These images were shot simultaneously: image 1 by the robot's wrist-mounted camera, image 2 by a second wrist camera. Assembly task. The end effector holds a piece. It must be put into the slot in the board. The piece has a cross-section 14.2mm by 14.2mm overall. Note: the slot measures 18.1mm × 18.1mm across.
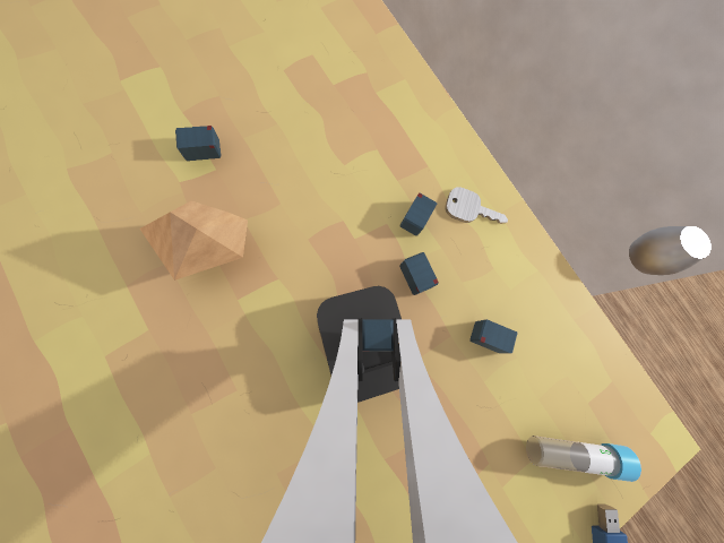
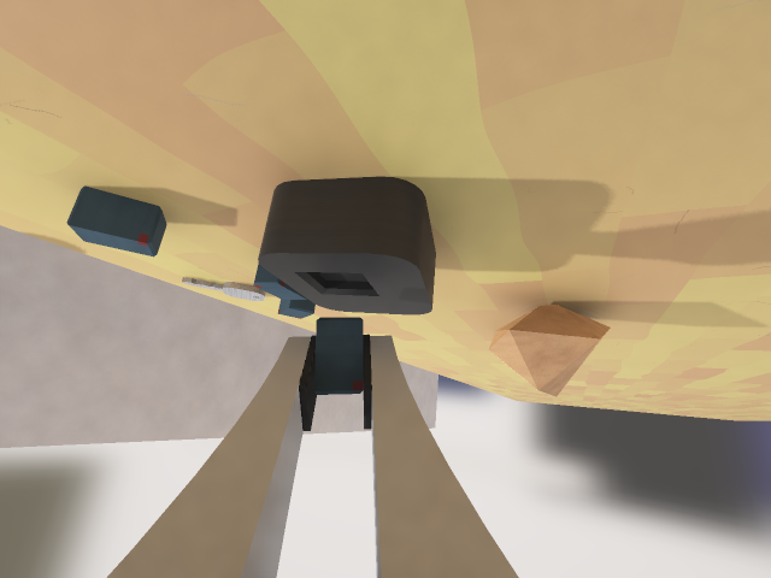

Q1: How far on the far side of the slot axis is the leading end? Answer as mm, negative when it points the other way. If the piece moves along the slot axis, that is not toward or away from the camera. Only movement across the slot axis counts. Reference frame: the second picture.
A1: 5
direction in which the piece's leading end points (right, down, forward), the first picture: [0.00, 0.24, 0.97]
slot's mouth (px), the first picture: (376, 349)
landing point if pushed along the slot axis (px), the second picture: (345, 290)
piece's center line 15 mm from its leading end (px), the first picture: (377, 336)
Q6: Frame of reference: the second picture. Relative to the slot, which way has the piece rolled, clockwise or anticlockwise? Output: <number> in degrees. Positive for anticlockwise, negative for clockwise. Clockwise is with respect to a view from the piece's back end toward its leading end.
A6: -16.2
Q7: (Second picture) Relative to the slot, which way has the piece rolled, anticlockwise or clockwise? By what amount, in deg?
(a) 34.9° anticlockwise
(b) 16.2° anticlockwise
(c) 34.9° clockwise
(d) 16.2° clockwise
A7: d
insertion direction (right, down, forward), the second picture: [0.10, -0.95, 0.29]
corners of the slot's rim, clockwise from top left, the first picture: (356, 337), (386, 328), (396, 360), (365, 369)
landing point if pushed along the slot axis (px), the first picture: (373, 338)
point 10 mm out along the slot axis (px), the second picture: (335, 315)
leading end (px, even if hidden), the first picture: (376, 337)
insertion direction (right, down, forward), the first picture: [-0.13, 0.22, 0.97]
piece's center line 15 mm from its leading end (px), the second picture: (340, 368)
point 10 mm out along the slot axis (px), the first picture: (379, 348)
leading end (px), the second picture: (341, 321)
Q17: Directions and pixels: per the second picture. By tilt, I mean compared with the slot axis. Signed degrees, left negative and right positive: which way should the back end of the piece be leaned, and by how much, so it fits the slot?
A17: -7.4°
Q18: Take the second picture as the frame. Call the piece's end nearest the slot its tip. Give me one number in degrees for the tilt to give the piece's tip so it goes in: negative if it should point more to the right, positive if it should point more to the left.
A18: -7.4°
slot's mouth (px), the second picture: (339, 284)
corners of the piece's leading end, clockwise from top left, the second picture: (320, 317), (359, 317), (360, 324), (324, 324)
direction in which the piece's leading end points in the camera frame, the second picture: [-0.02, -0.96, 0.27]
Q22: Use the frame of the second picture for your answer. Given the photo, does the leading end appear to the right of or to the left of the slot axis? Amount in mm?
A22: right, 2 mm
